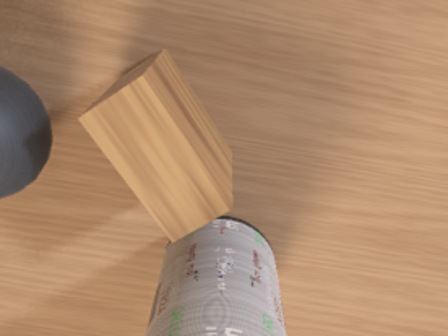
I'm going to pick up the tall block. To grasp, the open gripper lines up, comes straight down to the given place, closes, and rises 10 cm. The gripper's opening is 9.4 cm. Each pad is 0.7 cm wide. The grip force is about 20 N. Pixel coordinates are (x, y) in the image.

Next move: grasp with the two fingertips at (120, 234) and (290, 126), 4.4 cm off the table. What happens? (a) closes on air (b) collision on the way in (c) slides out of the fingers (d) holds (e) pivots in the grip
d
